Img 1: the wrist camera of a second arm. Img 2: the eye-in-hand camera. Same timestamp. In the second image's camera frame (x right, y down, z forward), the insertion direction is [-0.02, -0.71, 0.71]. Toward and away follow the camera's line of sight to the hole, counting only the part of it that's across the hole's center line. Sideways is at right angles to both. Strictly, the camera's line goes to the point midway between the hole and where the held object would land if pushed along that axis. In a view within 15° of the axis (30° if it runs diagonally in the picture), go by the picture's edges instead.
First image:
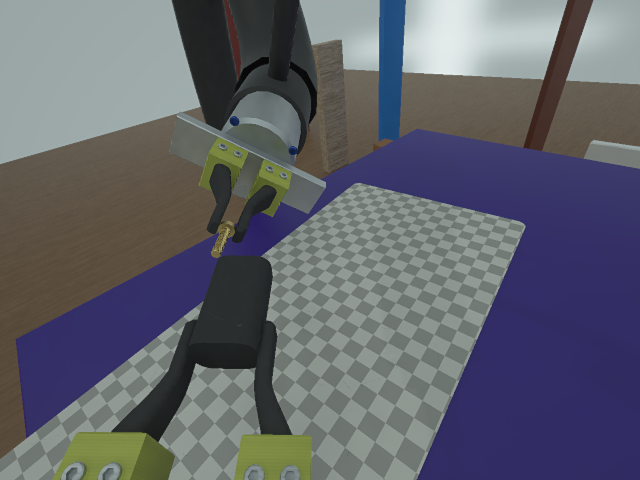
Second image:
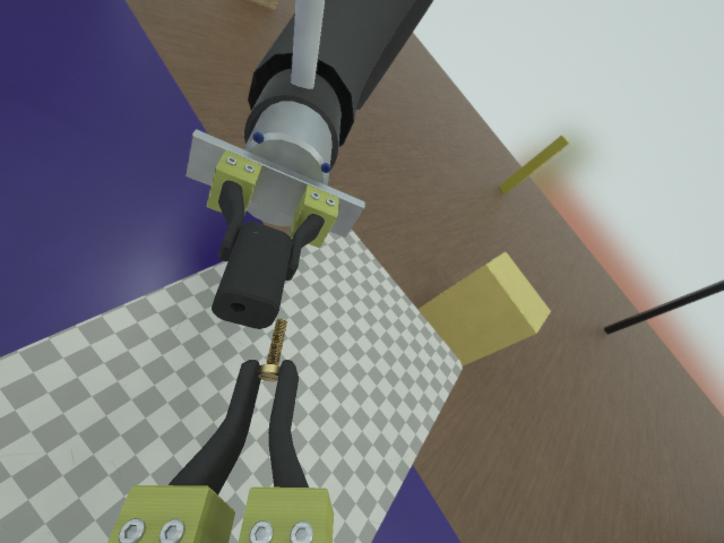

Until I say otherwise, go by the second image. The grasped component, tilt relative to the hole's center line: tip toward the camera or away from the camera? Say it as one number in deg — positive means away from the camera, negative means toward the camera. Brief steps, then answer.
If it were straight, the grasped component would be seen about 54° from end-on
It's seen about 61° from end-on
Its rear end leans 61 - 54 = 7° away from the camera, so its tip points toward the camera
Answer: -7
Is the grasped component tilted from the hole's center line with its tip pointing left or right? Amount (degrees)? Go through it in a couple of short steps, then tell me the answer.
Tip at [281, 321]
10 mm back along its center line: [275, 348]
If it were straight, that would be at [277, 346]
The difference has a component of 0.5 px left
At about 3.16 px/mm, that's 0.5 / 3.16 = 0.2 mm
Its rear end leans asin(0.2 / 10) = 1° that way, so its tip points right
Answer: 1° right
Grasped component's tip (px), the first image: [215, 254]
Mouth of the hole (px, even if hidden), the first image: [252, 268]
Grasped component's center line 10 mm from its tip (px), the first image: [222, 239]
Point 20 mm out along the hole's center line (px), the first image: [259, 234]
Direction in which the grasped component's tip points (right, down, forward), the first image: [-0.01, 0.59, -0.81]
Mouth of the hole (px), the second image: [237, 308]
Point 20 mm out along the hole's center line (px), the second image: [221, 360]
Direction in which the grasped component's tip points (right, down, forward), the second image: [0.05, -0.78, 0.62]
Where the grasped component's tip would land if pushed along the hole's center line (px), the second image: [283, 313]
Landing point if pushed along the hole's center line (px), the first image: [213, 260]
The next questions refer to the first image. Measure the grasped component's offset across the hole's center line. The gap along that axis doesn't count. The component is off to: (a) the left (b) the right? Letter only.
a
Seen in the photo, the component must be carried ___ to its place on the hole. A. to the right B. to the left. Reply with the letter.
A
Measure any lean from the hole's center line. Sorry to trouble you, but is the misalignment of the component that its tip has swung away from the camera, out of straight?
No
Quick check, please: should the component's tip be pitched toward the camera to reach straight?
No
